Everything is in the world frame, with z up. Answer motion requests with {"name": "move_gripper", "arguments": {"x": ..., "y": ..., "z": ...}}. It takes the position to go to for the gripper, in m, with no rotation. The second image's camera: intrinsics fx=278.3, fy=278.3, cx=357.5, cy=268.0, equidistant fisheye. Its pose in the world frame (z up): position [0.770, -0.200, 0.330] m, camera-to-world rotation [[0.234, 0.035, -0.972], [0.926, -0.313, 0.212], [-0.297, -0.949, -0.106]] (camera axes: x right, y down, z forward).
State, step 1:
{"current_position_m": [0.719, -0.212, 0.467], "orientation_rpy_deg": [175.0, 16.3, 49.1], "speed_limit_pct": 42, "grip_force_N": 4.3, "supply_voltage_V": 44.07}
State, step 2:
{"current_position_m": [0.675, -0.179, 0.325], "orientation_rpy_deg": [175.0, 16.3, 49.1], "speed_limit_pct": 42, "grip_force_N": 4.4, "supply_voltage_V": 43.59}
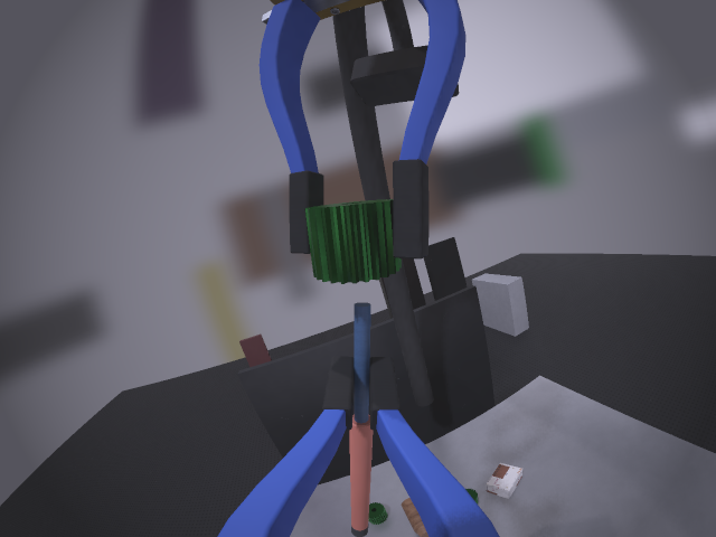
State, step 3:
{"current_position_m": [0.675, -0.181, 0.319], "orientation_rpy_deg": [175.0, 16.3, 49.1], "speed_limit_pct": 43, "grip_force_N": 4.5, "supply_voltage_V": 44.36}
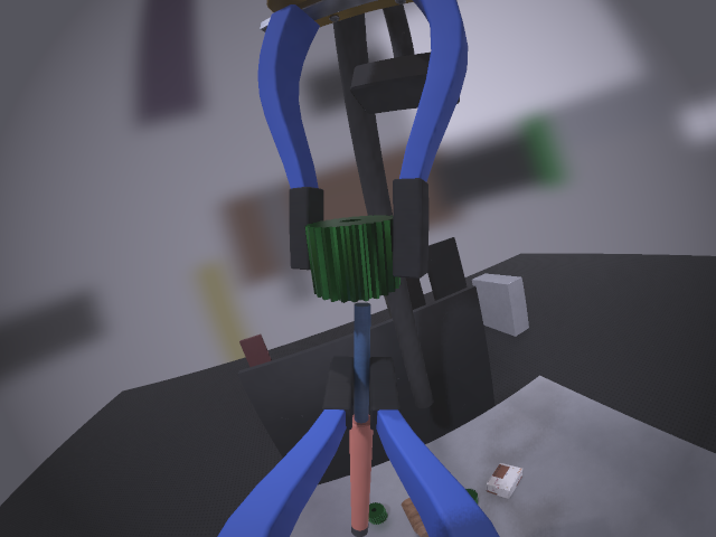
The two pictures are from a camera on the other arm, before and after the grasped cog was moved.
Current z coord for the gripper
0.319
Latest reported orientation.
[175.0, 16.3, 49.1]
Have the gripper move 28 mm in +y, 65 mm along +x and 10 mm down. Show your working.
Now at [0.675, -0.181, 0.319]
Move by [0.065, 0.028, -0.010]
x: 0.675 + 0.065 = 0.740
y: -0.181 + 0.028 = -0.153
z: 0.319 - 0.010 = 0.309
Final answer: {"name": "move_gripper", "arguments": {"x": 0.740, "y": -0.153, "z": 0.309}}
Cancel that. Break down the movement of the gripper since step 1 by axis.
[-0.044, 0.031, -0.148]
